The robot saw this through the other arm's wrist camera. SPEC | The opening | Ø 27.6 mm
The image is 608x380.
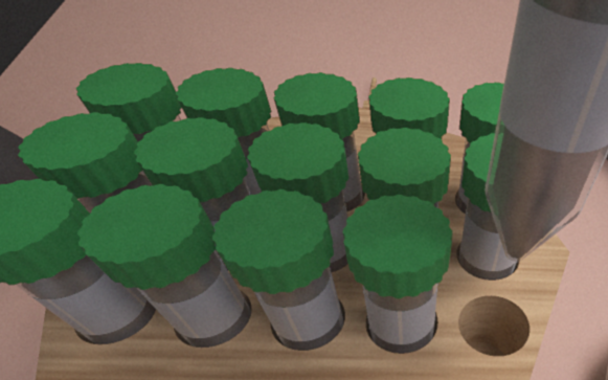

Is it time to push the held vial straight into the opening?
Yes. It's lined up and straight, so slide it straight in.
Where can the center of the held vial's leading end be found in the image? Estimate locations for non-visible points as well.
[515, 253]
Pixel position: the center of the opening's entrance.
[494, 324]
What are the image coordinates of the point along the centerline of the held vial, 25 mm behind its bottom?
[537, 184]
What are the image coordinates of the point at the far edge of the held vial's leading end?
[517, 246]
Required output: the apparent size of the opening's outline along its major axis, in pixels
73
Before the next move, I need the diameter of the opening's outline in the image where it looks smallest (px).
59
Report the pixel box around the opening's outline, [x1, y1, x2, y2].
[458, 295, 530, 356]
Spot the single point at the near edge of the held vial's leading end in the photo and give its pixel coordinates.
[512, 260]
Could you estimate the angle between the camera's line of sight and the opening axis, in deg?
34
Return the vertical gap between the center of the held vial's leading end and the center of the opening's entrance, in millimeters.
40.9
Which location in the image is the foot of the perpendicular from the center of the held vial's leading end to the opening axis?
[517, 251]
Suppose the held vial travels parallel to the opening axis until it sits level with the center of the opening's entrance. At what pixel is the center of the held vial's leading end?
[492, 326]
